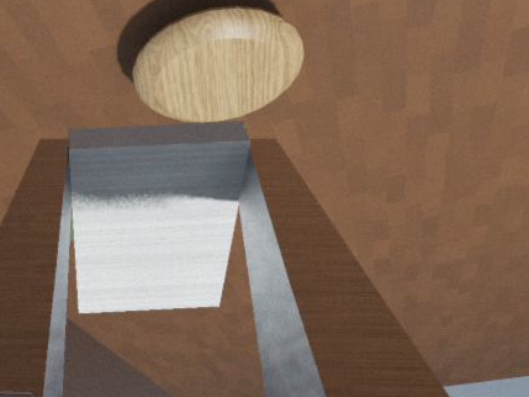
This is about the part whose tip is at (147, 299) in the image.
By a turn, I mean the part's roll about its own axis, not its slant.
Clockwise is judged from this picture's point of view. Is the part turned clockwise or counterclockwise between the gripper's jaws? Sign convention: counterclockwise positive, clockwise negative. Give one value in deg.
4
